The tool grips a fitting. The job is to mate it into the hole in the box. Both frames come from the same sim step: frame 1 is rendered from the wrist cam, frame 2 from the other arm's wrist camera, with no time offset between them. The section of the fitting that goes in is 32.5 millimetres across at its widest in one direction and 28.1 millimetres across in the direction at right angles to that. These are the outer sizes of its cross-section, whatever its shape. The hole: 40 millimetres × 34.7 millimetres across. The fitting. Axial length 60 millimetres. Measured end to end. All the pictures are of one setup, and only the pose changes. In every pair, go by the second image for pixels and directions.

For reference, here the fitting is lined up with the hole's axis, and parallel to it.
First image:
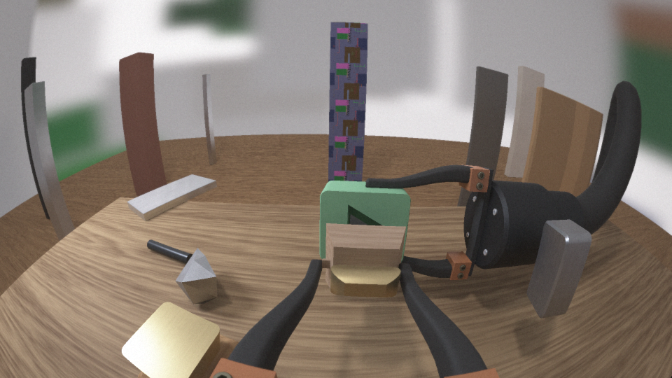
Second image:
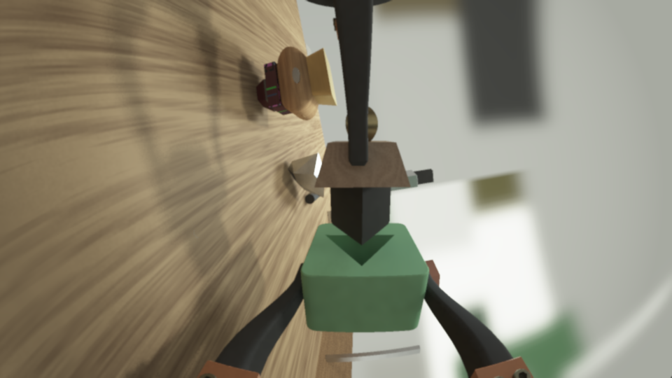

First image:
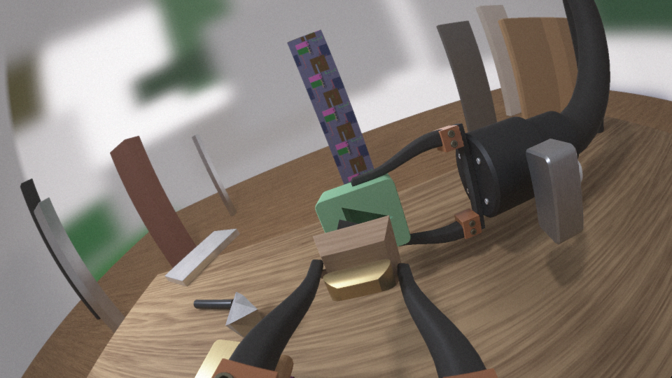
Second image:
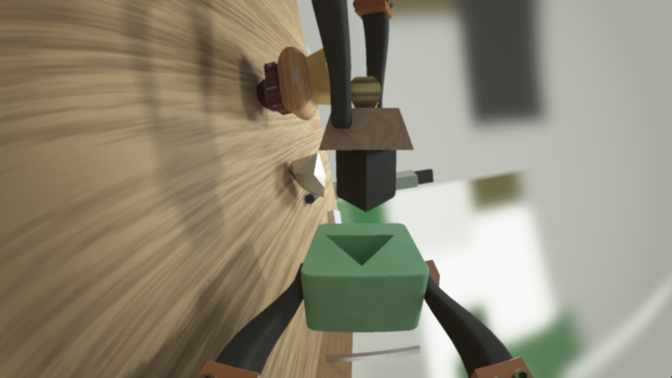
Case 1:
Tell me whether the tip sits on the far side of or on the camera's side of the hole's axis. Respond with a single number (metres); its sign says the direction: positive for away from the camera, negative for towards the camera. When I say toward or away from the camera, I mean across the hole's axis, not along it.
0.0032
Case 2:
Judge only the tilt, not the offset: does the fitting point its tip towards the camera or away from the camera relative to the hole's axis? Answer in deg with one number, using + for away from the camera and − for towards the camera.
0
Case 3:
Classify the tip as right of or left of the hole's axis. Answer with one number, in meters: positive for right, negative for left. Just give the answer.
0.0025
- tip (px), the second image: (366, 201)

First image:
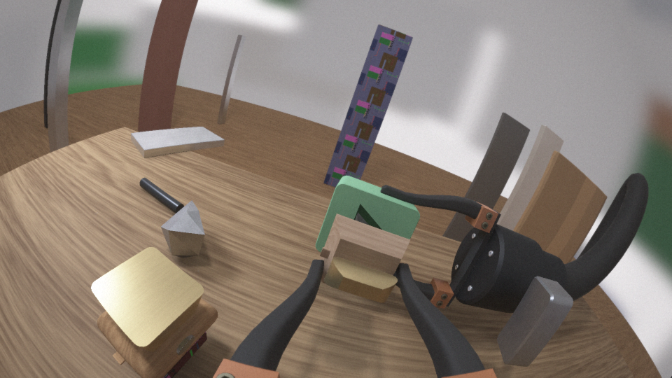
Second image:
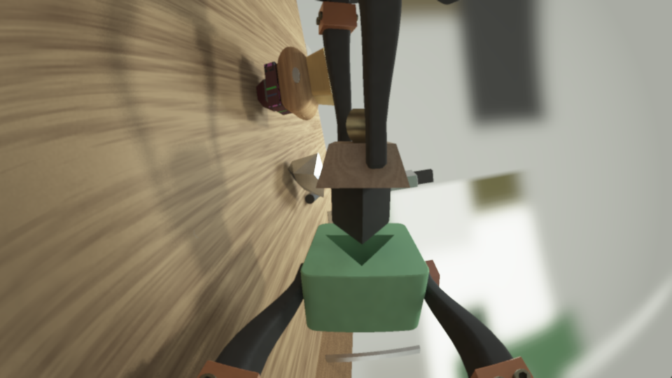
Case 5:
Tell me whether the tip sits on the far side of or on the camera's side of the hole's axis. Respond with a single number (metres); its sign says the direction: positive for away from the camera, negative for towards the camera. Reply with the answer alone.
0.0022
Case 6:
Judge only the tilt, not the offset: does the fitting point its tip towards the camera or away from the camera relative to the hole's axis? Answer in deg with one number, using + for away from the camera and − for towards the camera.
1
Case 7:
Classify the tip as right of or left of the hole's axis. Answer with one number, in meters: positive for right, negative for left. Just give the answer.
0.0002
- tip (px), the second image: (361, 229)

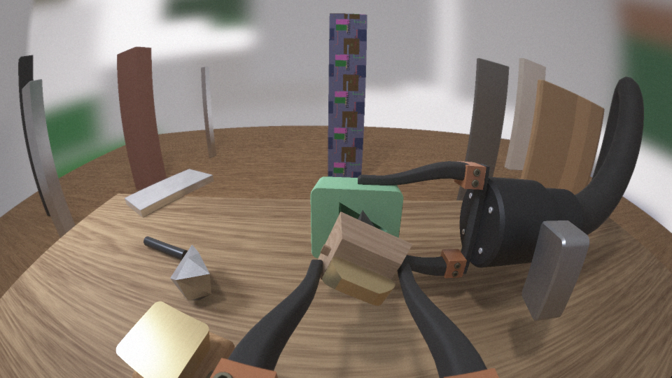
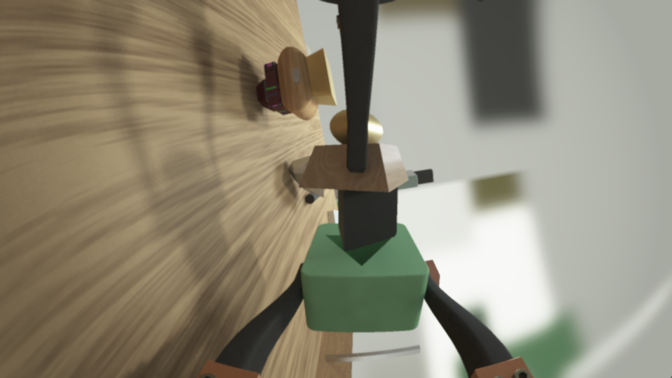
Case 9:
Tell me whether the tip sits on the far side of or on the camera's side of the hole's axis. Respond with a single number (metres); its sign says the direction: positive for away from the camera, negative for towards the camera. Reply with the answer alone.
-0.0070
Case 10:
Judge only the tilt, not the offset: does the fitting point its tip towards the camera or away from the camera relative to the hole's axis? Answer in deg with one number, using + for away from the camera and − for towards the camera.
-4
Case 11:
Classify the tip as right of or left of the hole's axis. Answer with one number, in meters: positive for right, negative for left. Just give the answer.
-0.0004
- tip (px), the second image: (359, 238)

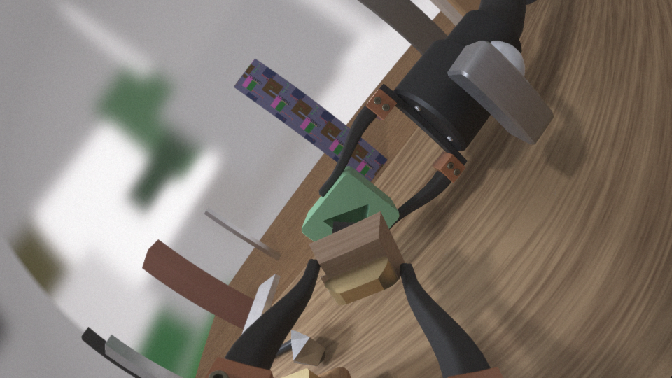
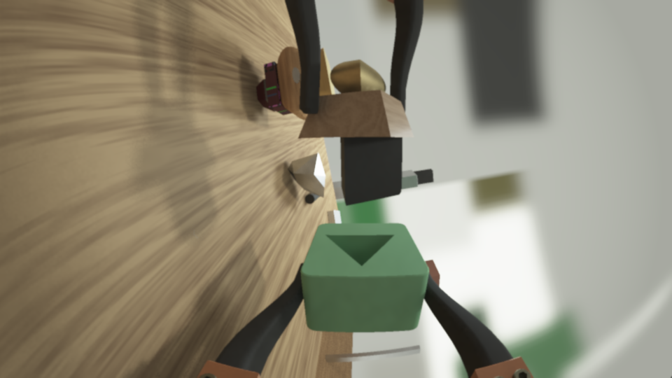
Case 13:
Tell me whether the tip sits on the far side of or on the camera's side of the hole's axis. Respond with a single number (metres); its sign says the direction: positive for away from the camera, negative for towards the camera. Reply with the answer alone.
-0.0059
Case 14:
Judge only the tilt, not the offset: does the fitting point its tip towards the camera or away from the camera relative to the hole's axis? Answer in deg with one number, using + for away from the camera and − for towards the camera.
0
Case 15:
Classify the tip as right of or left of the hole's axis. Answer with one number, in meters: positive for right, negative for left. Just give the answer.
0.0008
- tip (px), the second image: (362, 196)
